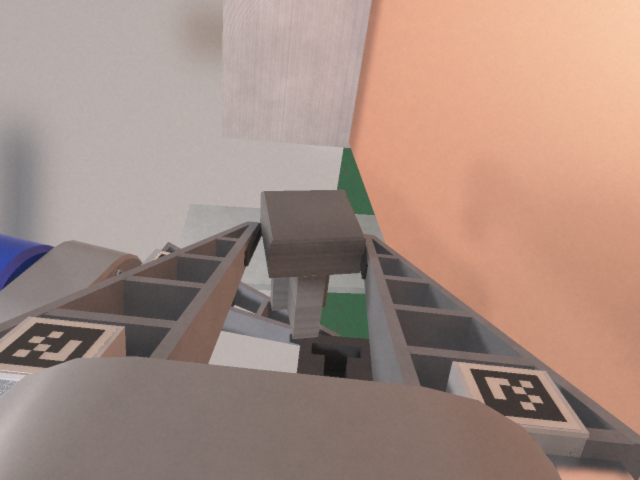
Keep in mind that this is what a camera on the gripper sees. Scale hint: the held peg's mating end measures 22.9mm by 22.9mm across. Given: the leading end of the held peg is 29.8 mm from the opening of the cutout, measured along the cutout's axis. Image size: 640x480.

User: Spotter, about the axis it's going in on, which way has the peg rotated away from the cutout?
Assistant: Counterclockwise

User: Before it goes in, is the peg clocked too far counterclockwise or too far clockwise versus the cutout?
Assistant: counterclockwise

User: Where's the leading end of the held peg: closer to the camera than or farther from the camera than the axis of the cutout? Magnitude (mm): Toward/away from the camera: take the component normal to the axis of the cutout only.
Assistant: closer, 1.9 mm

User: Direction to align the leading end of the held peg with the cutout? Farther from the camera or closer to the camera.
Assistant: farther

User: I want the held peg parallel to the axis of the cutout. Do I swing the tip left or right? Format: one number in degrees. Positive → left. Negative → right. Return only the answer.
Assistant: -1.8
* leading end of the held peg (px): (301, 317)
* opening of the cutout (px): (335, 364)
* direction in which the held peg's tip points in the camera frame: [-0.10, 0.80, 0.60]
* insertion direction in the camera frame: [-0.07, 0.80, 0.59]
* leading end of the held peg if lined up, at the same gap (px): (341, 317)
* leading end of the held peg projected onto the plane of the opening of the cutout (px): (298, 364)
